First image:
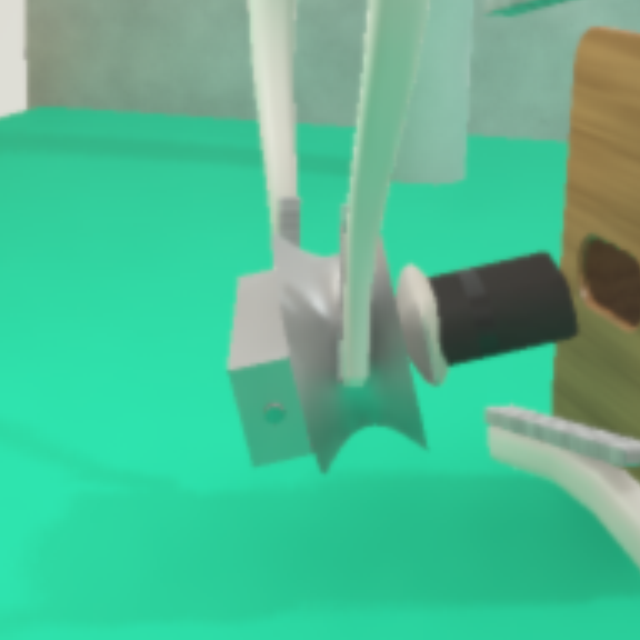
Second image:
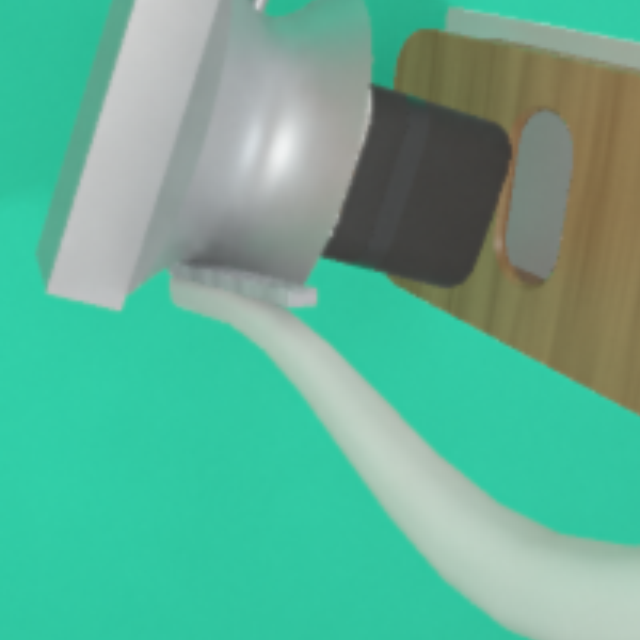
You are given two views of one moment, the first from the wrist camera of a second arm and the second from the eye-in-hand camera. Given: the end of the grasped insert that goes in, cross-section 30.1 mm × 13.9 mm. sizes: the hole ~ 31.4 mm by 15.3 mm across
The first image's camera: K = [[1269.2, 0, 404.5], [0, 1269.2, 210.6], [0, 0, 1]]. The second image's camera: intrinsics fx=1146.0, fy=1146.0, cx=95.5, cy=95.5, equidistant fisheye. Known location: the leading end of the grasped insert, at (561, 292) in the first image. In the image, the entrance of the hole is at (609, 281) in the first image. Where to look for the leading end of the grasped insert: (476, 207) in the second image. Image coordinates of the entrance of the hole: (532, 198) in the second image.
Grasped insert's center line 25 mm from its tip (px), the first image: (448, 318)
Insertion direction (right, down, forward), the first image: [0.95, -0.03, 0.31]
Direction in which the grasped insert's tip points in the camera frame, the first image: [0.98, -0.22, 0.03]
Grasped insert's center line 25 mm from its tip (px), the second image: (349, 171)
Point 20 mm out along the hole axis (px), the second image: (447, 203)
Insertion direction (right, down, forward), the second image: [0.93, 0.01, 0.37]
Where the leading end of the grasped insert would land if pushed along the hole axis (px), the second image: (525, 204)
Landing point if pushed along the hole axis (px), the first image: (612, 290)
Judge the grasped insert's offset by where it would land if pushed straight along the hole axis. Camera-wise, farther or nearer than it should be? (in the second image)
Farther
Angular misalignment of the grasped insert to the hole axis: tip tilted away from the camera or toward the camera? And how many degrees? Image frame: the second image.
Toward, 10 degrees
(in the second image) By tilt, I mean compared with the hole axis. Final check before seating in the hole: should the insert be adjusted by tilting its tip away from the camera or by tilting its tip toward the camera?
It should be adjusted by tilting its tip 10° away from the camera.
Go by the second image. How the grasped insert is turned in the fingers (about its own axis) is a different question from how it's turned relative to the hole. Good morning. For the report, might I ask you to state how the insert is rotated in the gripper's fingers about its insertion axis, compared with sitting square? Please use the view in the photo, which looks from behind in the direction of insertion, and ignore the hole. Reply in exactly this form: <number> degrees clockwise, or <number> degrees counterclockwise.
9 degrees clockwise
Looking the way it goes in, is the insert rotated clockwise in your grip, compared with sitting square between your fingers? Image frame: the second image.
Yes
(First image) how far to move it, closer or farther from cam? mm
farther, 1 mm
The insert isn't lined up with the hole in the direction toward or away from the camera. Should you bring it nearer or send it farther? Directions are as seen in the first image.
Farther
